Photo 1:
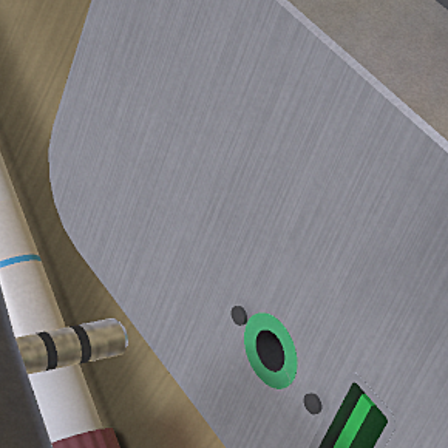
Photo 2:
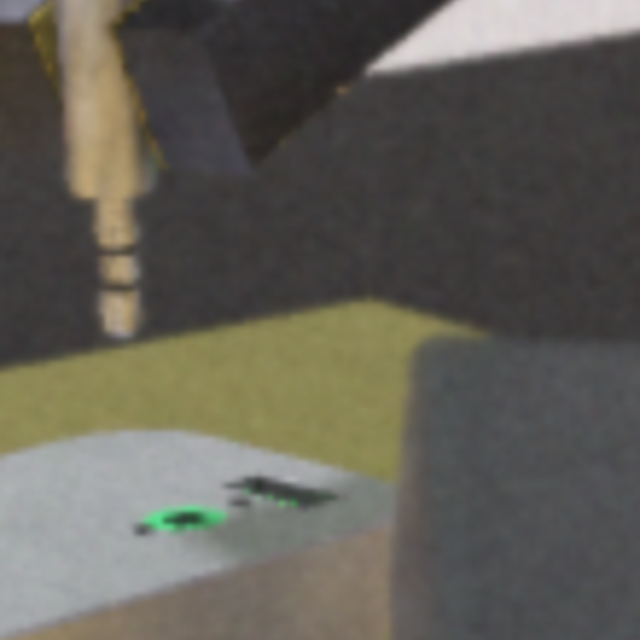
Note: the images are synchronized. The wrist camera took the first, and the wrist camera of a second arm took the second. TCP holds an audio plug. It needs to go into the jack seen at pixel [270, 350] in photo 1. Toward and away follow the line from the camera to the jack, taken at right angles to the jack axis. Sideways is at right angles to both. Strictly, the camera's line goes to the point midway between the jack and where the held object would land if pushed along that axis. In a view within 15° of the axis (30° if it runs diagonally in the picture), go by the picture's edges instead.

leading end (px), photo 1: (121, 335)
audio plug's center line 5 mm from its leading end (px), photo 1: (74, 345)
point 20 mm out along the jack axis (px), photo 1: (102, 389)
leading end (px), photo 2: (123, 331)
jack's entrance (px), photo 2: (184, 519)
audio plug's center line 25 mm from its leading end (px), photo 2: (105, 68)
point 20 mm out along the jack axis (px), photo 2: (171, 309)
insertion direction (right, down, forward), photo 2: [0.06, 0.97, 0.22]
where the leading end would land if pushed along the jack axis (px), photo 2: (135, 516)
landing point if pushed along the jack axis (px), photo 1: (269, 303)
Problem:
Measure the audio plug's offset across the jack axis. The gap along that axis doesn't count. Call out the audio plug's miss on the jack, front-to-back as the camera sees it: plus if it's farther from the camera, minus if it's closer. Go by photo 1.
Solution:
-2.2 mm
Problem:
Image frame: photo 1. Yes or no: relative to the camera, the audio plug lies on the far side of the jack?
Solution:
No
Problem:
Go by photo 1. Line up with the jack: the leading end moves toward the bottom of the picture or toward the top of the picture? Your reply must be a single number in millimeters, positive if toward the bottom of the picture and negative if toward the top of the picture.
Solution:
4.4
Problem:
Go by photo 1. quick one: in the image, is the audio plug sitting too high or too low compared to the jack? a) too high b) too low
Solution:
a
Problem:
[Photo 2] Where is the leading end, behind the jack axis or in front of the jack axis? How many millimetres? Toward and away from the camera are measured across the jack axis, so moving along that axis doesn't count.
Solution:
behind, 2.0 mm
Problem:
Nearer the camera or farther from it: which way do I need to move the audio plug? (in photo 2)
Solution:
Nearer the camera.
